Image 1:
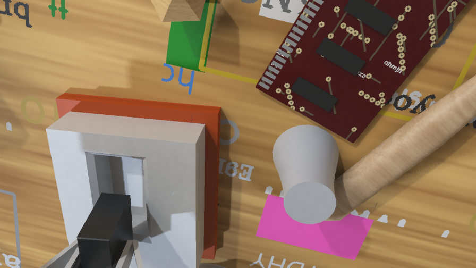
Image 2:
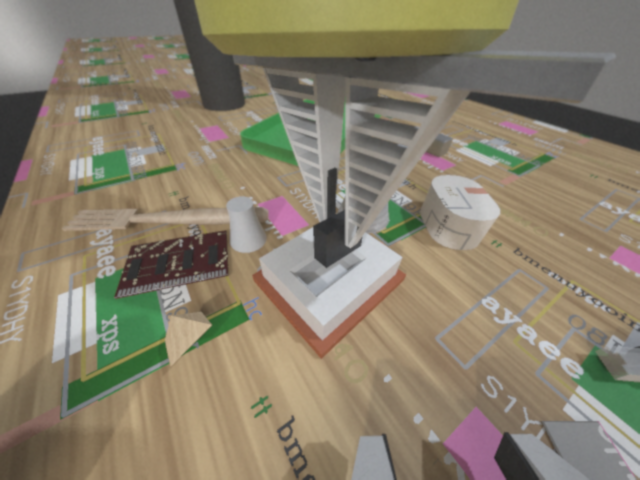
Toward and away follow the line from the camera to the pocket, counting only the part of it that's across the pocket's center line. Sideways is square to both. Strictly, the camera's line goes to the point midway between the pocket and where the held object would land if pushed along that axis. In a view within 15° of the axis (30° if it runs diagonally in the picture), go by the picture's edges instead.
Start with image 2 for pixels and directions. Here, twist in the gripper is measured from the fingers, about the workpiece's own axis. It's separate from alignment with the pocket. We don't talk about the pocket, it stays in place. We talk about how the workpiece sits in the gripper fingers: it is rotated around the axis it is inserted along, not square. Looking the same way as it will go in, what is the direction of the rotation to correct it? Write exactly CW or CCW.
CCW
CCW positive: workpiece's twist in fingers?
-3°
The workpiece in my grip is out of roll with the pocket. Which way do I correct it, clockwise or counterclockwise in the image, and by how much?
Counterclockwise, by 2°.
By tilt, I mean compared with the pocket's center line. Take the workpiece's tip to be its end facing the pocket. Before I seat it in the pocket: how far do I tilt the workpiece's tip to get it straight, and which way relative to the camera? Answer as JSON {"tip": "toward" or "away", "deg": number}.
{"tip": "away", "deg": 5}
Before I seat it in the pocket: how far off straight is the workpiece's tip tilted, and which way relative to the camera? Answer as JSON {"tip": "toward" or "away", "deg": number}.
{"tip": "toward", "deg": 5}
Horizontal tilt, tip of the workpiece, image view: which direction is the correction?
Left
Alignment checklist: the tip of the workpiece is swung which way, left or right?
right
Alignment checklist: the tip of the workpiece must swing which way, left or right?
left
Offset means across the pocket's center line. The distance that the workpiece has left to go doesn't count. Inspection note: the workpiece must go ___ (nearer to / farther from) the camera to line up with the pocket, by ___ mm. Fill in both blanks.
Nearer to, 5.2 mm
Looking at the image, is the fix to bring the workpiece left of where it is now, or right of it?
The fix is to bring it left.
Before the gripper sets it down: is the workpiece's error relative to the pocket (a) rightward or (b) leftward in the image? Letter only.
a
